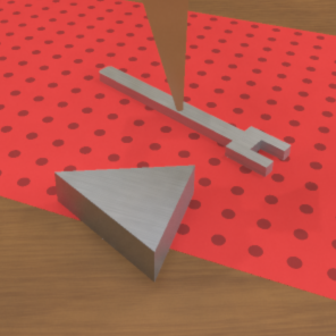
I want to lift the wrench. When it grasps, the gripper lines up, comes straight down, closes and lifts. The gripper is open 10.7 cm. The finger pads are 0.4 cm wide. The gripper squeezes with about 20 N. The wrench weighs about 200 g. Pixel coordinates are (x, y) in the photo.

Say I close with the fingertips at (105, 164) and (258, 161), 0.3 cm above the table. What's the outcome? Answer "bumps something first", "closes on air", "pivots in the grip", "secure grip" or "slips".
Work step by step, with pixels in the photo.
Way in: a finger hits the wrench at (259, 157).
Answer: bumps something first
